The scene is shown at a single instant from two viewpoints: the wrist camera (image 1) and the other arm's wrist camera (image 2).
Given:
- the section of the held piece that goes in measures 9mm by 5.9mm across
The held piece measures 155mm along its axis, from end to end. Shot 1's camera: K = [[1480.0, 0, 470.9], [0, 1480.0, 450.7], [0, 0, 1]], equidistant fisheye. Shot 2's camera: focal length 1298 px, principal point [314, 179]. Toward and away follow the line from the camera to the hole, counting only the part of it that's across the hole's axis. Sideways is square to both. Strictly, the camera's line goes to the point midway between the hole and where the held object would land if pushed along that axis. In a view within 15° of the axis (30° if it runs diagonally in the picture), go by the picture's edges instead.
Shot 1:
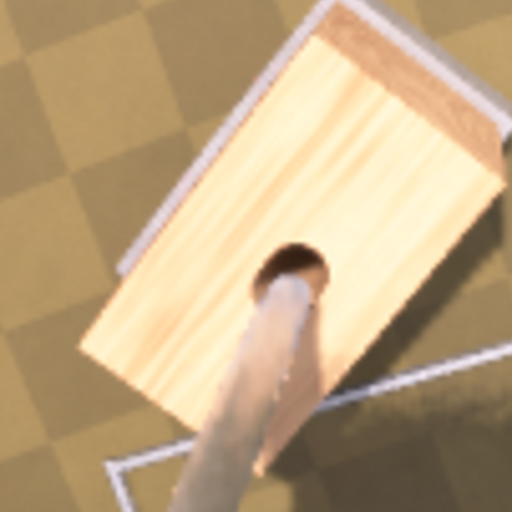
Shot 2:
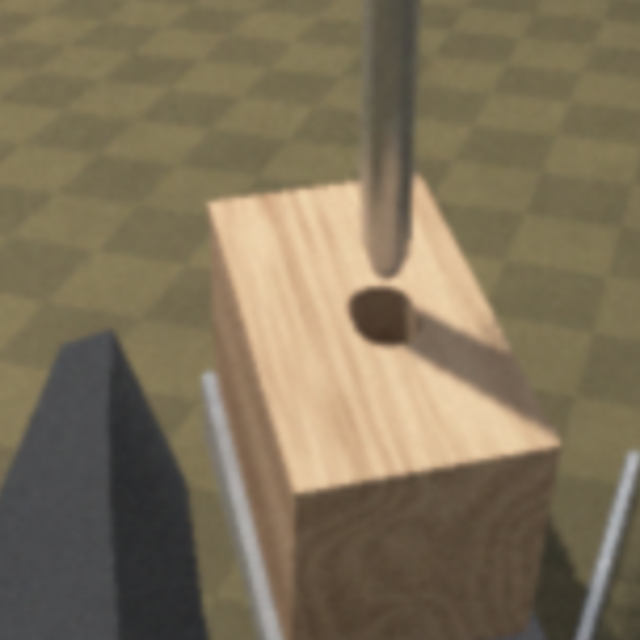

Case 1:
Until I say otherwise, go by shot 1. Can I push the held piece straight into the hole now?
Yes. It's lined up and straight, so push it straight in.
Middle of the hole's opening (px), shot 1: [290, 283]
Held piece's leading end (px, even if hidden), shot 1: [286, 296]
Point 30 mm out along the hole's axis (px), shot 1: [263, 360]
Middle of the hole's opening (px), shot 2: [384, 315]
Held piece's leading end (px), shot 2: [384, 266]
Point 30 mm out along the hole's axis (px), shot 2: [395, 131]
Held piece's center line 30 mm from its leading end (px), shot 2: [389, 71]
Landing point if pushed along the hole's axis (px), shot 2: [381, 311]
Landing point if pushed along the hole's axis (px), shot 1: [292, 278]
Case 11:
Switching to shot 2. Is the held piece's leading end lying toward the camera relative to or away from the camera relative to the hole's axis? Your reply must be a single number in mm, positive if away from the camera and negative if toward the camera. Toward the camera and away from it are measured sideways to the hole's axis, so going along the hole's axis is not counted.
+0.8
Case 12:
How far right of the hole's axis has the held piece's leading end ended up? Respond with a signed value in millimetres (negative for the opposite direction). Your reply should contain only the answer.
-0.4
